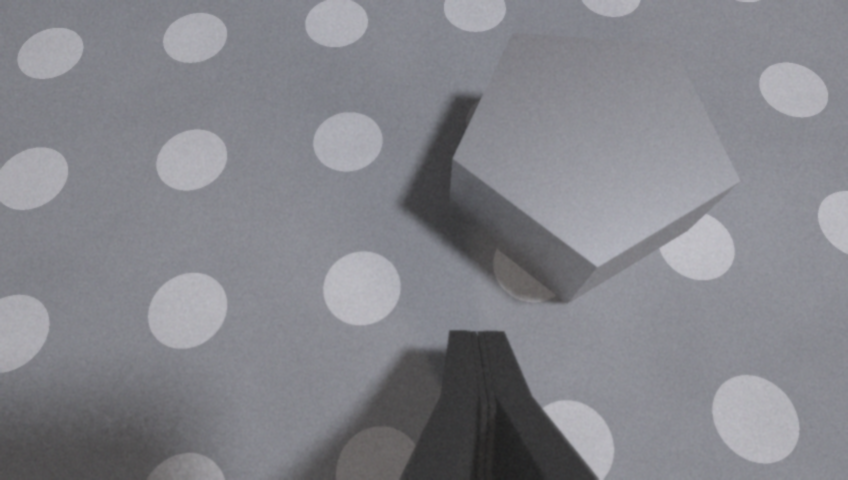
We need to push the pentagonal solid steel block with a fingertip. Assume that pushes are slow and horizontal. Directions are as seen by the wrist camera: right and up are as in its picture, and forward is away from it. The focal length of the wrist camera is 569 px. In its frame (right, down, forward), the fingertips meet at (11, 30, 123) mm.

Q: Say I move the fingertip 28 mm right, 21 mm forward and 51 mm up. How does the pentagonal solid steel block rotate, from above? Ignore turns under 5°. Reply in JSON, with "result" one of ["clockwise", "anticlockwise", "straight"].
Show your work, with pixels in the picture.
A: The push goes from (474, 378) to (579, 157).
In the picture, it goes mostly up.
The center of mass is at (579, 161).
The push's line passes through the center of mass.
Pushing up, through the center of mass, slides it with almost no turn.
Answer: {"result": "straight"}
